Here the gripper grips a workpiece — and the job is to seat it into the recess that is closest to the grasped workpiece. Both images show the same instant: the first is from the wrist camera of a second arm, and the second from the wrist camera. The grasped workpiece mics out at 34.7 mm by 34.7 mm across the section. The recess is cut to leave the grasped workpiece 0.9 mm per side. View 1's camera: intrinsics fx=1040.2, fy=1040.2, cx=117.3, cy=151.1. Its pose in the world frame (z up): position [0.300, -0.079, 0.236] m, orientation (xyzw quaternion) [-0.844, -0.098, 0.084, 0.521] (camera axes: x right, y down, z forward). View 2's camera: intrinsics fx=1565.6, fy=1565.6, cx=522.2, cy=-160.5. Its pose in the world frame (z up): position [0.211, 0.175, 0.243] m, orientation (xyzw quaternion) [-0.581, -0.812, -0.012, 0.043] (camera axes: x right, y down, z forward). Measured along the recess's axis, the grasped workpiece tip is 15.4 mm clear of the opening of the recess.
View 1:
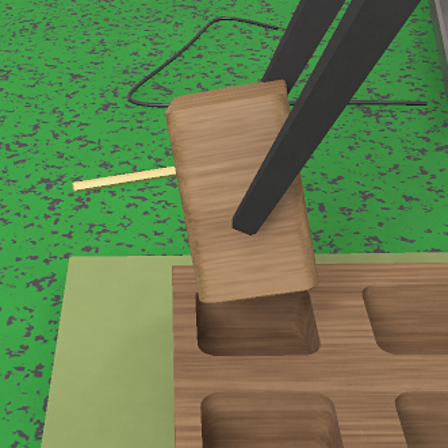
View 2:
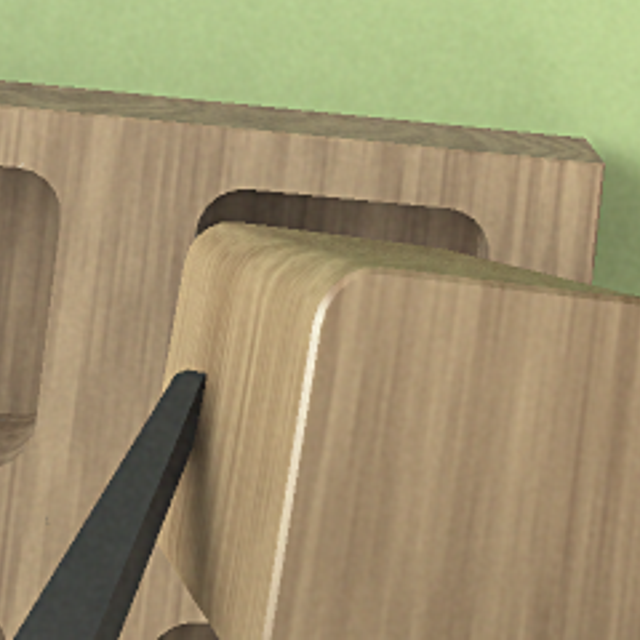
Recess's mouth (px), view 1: (255, 319)
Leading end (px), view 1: (259, 279)
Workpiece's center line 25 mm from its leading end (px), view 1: (245, 199)
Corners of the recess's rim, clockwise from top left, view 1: (194, 286), (307, 285), (323, 355), (198, 356)
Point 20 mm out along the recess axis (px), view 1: (256, 264)
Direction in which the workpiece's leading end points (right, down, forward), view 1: [0.19, 0.97, 0.16]
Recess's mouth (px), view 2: (332, 346)
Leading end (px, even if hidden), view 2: (314, 390)
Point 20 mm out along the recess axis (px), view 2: (325, 399)
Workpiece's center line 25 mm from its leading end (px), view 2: (379, 431)
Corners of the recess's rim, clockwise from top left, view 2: (201, 184), (494, 212), (462, 506), (165, 483)
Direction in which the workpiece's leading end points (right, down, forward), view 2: [-0.38, 0.16, 0.91]
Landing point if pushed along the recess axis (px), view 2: (320, 350)
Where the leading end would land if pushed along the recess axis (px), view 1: (257, 321)

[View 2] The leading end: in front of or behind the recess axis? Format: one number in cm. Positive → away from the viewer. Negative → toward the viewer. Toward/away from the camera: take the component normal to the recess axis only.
0.07

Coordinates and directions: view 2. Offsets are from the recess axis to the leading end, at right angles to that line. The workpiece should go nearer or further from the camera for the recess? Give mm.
Nearer, 0.7 mm.

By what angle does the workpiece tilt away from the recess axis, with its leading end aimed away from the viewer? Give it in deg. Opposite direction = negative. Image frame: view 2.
10

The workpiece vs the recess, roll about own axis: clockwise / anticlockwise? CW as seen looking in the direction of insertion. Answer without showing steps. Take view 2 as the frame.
Clockwise

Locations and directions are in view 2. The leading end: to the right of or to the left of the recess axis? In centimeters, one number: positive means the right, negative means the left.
-0.13

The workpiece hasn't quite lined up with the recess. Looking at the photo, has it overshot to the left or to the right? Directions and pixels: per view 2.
It has overshot to the left.

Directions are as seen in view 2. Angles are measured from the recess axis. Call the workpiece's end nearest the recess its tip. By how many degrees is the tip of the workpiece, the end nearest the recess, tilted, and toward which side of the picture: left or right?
16° to the left

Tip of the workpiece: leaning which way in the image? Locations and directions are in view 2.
Left

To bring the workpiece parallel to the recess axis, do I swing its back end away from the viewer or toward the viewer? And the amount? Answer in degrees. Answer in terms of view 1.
16 degrees toward

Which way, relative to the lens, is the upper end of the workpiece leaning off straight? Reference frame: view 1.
Away from the lens
